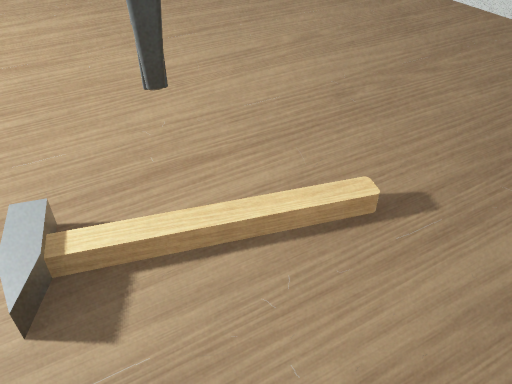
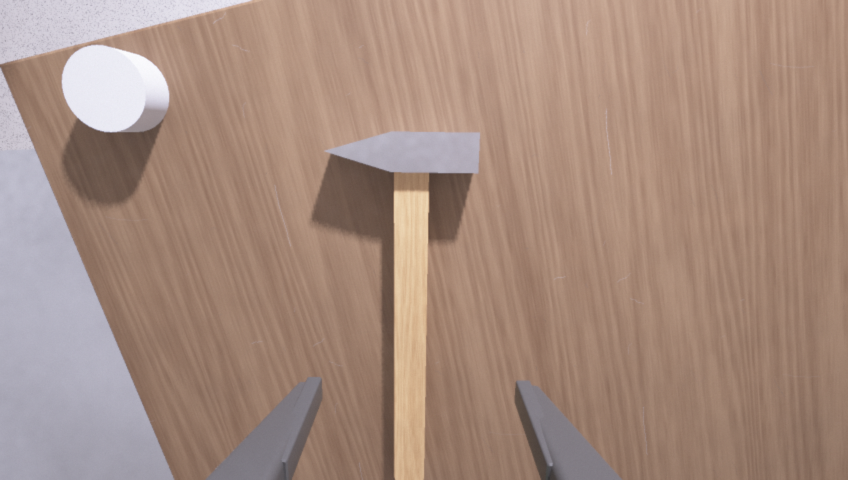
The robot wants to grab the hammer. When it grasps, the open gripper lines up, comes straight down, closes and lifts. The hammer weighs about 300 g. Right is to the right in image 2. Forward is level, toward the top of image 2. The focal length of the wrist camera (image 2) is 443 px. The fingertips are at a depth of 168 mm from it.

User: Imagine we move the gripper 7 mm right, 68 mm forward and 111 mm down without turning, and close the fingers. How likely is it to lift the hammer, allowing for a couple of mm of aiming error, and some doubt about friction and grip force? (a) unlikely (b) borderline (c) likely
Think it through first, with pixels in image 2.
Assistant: Open fingertips: (370, 178) and (494, 180)
Their height above the table: 10 mm
Way in: clear.
The fingers overlap it by 6 mm from their tips.
Width at the pads: 19 mm
Once gripped, the pads press on it head-on.
Weight: about 300 g
Center of mass: (416, 179), 2 mm horizontally from the middle of where it's gripped
The pads can hold that.
Answer: c
